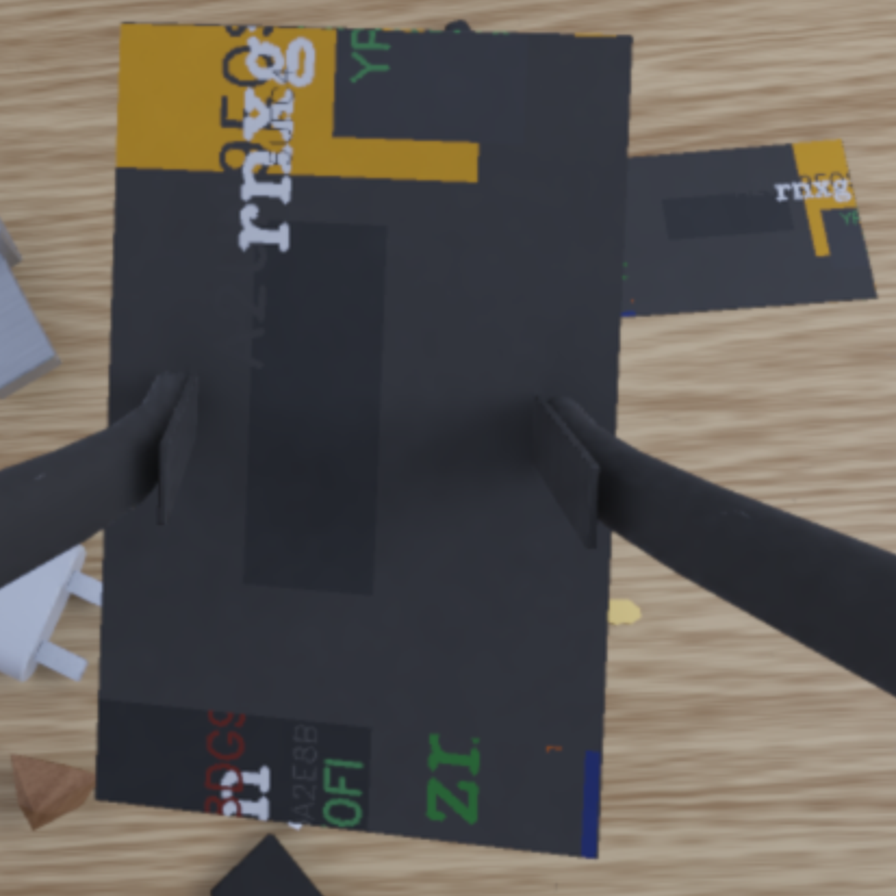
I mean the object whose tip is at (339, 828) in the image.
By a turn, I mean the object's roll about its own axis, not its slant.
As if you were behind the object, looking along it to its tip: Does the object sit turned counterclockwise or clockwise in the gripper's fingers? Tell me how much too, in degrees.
6° clockwise
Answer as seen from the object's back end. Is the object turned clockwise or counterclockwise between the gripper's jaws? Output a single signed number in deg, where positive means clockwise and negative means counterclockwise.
6
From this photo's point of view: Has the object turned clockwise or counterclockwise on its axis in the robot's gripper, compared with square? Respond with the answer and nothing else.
clockwise
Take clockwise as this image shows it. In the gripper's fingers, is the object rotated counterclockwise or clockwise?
clockwise
